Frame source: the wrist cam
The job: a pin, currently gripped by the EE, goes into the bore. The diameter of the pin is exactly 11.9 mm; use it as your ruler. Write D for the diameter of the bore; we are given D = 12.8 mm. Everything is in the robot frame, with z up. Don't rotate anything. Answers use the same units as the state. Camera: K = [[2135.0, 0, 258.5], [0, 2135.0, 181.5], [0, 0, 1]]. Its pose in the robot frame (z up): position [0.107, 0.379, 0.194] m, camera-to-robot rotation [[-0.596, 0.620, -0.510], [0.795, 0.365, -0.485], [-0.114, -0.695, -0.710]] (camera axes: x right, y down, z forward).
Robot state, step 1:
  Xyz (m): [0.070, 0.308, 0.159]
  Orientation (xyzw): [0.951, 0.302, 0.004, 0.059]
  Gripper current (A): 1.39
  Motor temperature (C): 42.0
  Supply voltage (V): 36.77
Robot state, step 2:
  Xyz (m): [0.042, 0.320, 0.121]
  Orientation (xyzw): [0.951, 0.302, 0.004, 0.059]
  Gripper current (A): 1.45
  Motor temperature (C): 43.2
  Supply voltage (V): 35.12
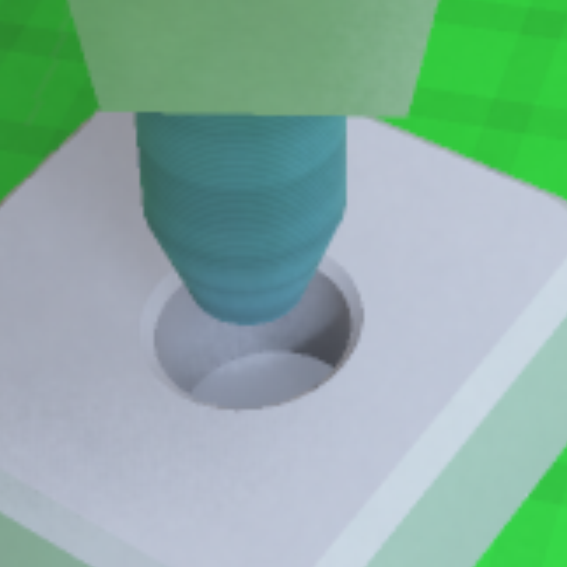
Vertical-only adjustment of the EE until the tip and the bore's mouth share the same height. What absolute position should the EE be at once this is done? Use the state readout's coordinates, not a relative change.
[0.042, 0.320, 0.114]

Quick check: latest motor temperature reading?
43.2 C

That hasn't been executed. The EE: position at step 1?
[0.070, 0.308, 0.159]

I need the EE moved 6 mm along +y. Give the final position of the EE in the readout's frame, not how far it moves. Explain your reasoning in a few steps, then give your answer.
Now at [0.042, 0.320, 0.121]
Move by [0.000, 0.006, 0.000]
x: 0.042 + 0.000 = 0.042
y: 0.320 + 0.006 = 0.326
z: 0.121 + 0.000 = 0.121
=> [0.042, 0.326, 0.121]
